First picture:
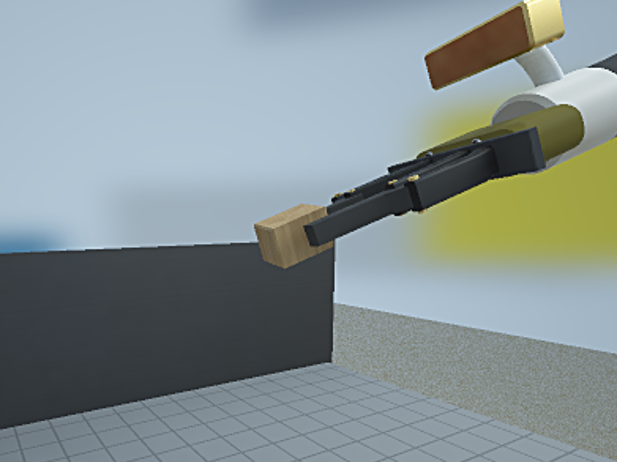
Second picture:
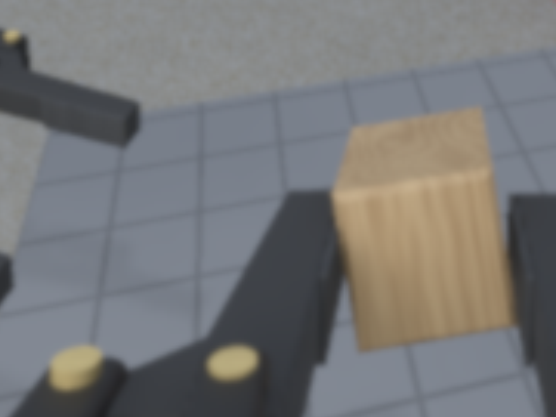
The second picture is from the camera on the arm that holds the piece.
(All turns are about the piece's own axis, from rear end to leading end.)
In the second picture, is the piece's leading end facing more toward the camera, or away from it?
Away

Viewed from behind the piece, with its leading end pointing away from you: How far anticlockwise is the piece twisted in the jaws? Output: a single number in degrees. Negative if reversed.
10

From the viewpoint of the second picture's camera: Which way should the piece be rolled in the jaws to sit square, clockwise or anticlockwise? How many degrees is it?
Clockwise, 10°

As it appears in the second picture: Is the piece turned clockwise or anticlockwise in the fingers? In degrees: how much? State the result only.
Anticlockwise, 10°
